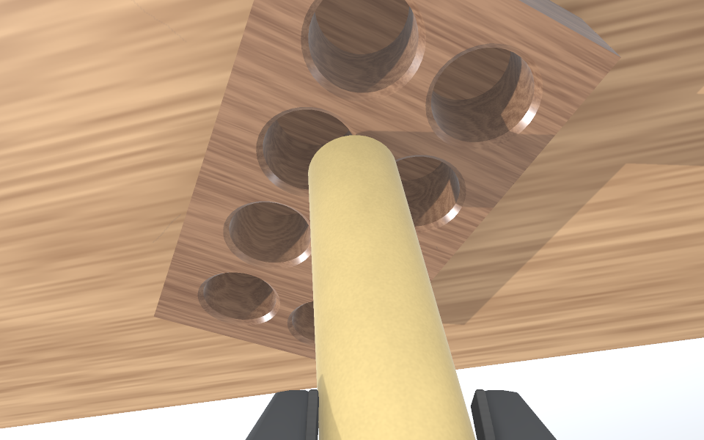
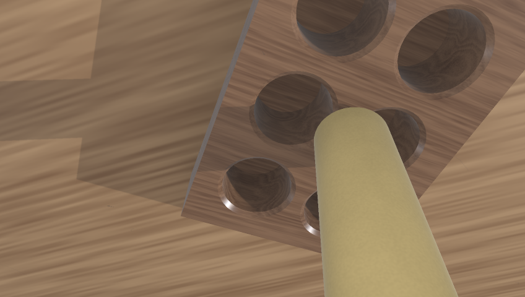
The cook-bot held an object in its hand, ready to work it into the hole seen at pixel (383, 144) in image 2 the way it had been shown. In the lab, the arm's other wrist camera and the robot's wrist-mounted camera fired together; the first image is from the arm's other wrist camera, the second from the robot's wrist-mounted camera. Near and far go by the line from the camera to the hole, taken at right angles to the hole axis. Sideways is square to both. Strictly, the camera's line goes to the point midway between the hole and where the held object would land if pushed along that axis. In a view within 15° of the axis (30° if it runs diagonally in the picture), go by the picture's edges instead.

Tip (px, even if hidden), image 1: (352, 171)
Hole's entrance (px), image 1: (309, 155)
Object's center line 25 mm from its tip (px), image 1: (359, 216)
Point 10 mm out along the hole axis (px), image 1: (307, 171)
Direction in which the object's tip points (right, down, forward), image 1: [-0.09, -0.66, 0.75]
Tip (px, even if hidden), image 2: (350, 137)
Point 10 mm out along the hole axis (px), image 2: (390, 158)
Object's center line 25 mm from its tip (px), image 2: (358, 173)
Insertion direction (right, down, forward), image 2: [-0.01, -0.54, 0.84]
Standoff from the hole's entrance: 1.4 mm
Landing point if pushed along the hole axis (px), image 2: (349, 136)
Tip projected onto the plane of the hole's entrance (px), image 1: (352, 168)

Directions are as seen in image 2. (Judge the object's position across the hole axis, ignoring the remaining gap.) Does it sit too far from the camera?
No.

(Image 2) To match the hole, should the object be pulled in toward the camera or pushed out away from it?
Pushed out

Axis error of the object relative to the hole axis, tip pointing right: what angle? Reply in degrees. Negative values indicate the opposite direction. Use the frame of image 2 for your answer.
5.0

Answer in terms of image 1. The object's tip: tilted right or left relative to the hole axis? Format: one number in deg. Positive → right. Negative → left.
-5.3

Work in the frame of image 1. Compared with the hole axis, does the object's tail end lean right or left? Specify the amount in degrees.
5.3 degrees right

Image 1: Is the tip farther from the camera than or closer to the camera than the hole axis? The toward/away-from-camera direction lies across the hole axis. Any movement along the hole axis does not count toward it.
Farther

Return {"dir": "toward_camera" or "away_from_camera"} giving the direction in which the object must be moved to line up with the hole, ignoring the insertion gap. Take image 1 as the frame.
{"dir": "toward_camera"}
